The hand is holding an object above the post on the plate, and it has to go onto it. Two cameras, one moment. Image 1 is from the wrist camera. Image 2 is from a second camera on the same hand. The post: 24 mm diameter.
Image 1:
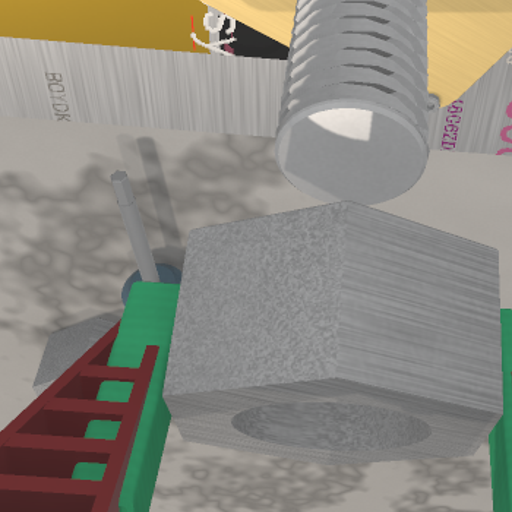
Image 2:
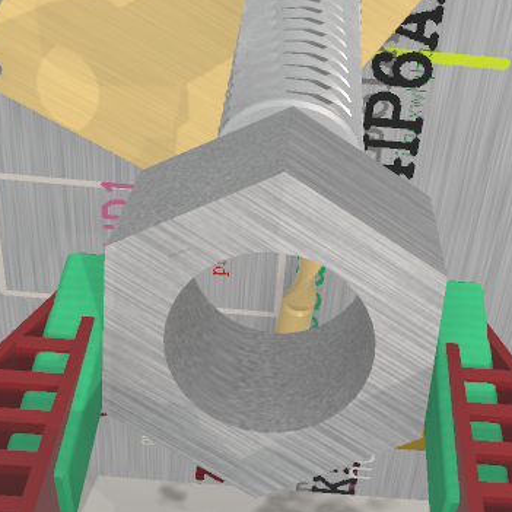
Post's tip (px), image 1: (350, 159)
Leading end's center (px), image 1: (342, 272)
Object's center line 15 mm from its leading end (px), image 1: (334, 384)
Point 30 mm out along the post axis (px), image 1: (337, 334)
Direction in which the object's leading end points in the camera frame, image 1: [0.03, -0.84, 0.54]
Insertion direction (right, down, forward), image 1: [0.02, -0.69, 0.72]
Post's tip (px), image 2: (288, 163)
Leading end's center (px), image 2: (279, 256)
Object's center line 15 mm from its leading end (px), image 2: (272, 319)
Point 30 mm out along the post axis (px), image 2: (274, 308)
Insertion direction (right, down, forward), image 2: [0.02, -0.54, 0.84]
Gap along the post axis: 20.5 mm
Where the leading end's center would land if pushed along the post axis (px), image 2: (288, 163)
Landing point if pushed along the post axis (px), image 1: (350, 159)
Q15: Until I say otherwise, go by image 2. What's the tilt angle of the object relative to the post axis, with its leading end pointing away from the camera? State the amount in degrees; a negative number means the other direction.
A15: 14
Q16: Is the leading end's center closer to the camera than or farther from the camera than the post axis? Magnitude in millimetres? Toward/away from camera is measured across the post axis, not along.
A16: 0.1 mm farther
